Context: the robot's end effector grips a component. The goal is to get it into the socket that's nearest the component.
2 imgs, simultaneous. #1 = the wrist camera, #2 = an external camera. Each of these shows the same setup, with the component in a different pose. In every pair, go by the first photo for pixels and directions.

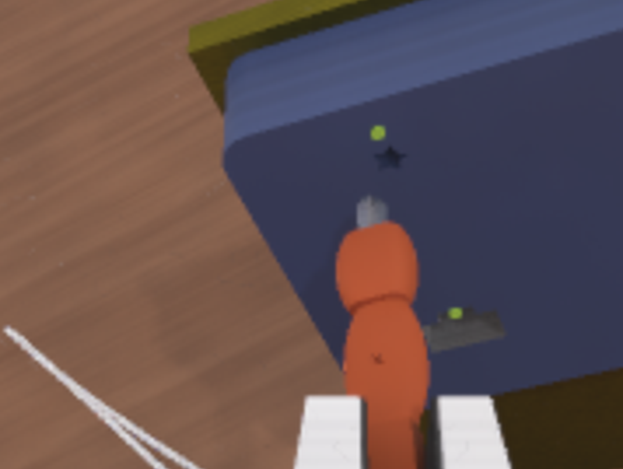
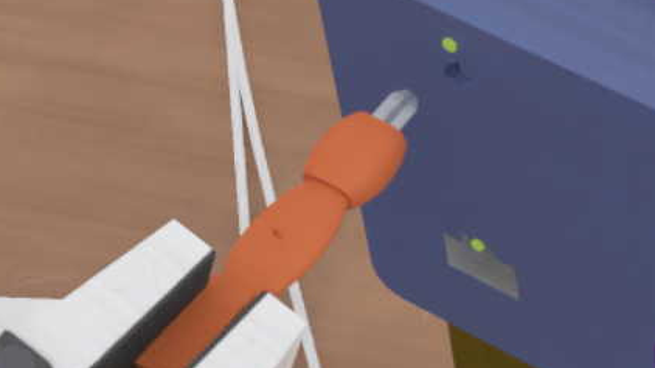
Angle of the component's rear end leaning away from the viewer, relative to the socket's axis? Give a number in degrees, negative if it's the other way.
3
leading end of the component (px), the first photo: [370, 199]
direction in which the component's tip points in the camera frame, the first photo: [-0.04, -0.79, 0.61]
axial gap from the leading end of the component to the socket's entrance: 4.9 mm

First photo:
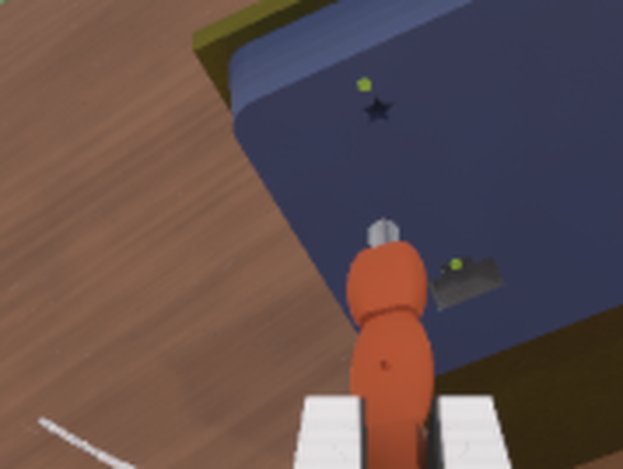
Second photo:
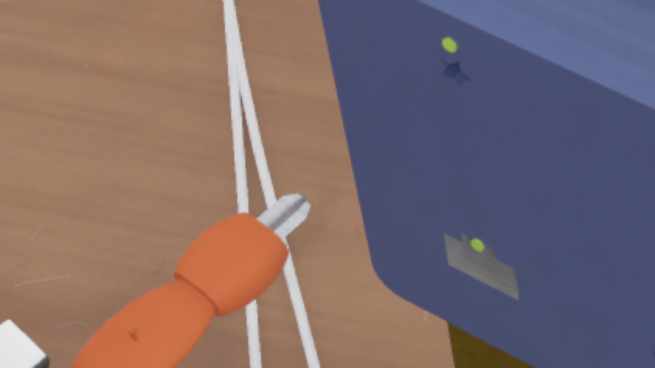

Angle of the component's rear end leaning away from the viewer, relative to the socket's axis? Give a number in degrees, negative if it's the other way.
3
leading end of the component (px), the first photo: [383, 223]
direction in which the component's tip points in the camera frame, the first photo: [0.00, -0.71, 0.70]
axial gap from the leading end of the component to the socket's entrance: 27.0 mm

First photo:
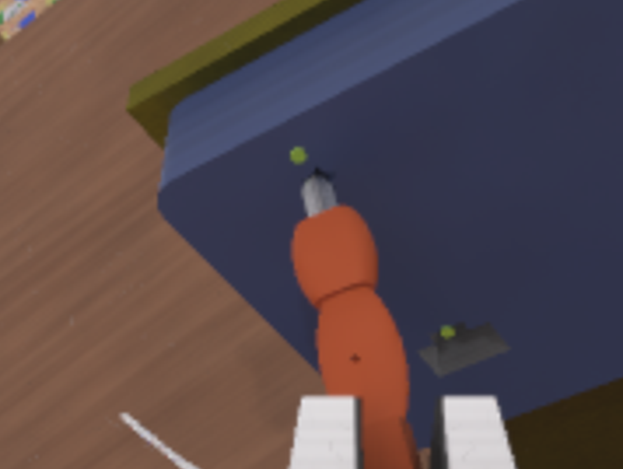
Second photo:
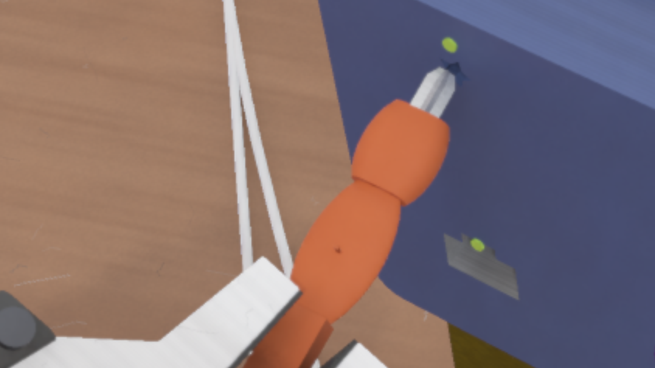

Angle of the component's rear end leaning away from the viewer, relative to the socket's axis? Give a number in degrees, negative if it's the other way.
14
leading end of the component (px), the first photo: [314, 180]
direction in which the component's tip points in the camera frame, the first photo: [-0.22, -0.84, 0.49]
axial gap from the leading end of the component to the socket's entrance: 1.7 mm
